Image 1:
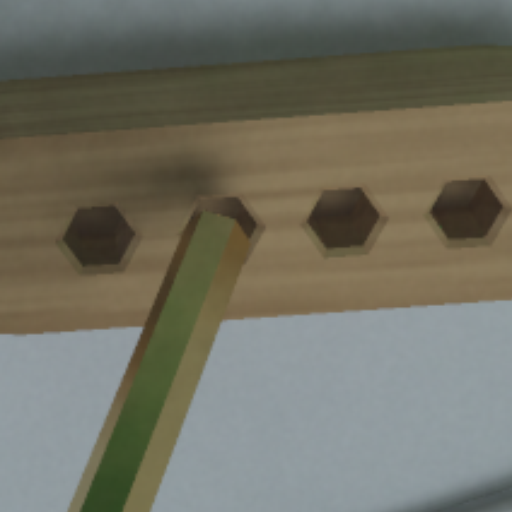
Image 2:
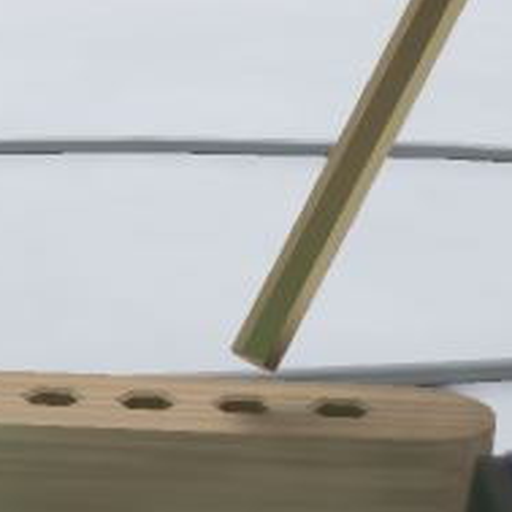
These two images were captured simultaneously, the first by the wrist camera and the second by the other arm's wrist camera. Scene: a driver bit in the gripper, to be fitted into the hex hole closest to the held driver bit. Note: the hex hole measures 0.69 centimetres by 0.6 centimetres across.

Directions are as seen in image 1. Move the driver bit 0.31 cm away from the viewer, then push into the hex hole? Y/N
No. Tilt the driver bit's rear end 28° to the right and 19° toward the viewer, pivoting on its tip. Roll it 7° anticlockwise, as seen from its rear end. Then make that move, and push it straight in.
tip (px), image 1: [219, 231]
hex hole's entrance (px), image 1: [221, 230]
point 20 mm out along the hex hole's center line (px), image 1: [250, 340]
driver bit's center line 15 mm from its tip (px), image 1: [166, 364]
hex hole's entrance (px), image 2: [243, 403]
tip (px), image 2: [252, 362]
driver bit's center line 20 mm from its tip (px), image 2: [330, 210]
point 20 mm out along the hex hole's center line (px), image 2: [251, 241]
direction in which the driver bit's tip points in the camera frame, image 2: [-0.45, 0.89, 0.05]
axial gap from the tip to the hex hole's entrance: 0.62 cm
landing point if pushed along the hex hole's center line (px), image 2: [249, 412]
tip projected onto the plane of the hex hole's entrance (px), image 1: [211, 200]
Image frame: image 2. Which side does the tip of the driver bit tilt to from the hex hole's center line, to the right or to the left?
left
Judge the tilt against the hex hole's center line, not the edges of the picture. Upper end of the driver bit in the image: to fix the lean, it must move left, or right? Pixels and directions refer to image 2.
left
